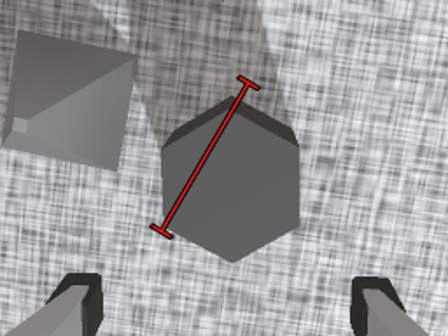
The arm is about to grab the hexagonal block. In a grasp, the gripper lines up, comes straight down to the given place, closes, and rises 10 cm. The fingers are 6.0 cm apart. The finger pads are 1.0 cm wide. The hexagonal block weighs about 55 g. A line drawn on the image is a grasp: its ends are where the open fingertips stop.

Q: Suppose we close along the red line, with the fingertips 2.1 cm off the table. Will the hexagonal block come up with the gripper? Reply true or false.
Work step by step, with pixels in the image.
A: Open fingertips: (161, 231) and (248, 82)
Way in: clear.
The fingers overlap it by 1.5 cm from their tips.
Width at the pads: 4.3 cm
Once gripped, the pads press on it head-on.
Weight: about 55 g
Center of mass: (232, 174), 1.2 cm horizontally from the middle of where it's gripped
The pads can hold that.
Answer: true
